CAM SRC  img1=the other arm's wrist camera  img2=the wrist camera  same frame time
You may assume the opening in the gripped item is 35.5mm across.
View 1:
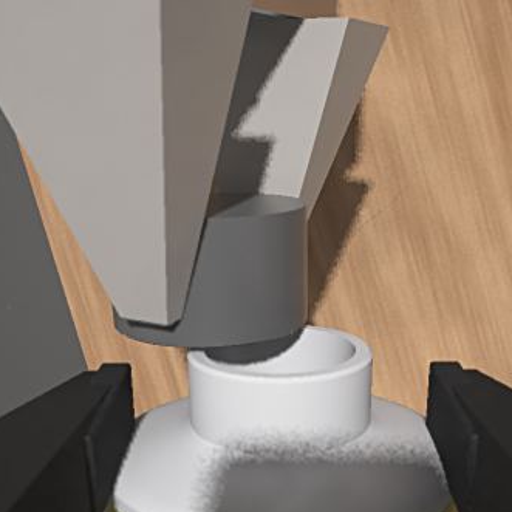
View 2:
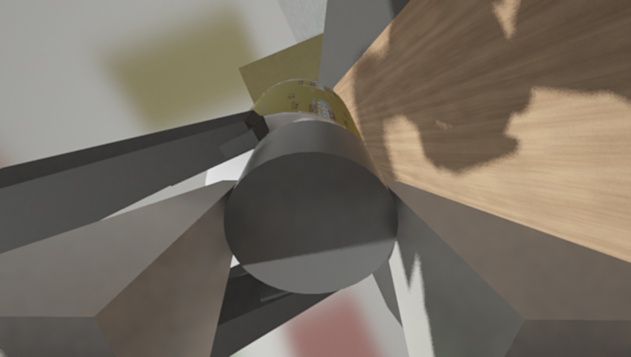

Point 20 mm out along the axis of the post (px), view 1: x=279, y=243
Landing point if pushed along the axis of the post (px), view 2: x=311, y=181
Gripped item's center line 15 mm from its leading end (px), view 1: x=208, y=247
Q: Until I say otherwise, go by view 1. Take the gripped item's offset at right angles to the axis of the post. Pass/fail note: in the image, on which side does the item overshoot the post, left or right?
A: Left
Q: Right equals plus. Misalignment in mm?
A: -13.5 mm
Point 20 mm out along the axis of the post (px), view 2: x=284, y=276
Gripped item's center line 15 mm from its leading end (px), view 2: x=311, y=211
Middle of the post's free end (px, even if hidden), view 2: x=289, y=231
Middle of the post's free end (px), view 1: x=279, y=348
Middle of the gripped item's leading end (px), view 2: x=311, y=184
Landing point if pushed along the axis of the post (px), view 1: x=211, y=327
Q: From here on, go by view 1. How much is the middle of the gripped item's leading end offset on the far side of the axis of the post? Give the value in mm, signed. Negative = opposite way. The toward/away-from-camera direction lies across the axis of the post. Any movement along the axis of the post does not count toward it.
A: 15.7
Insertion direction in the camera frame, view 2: [0.00, -0.45, 0.89]
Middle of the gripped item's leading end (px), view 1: x=211, y=319
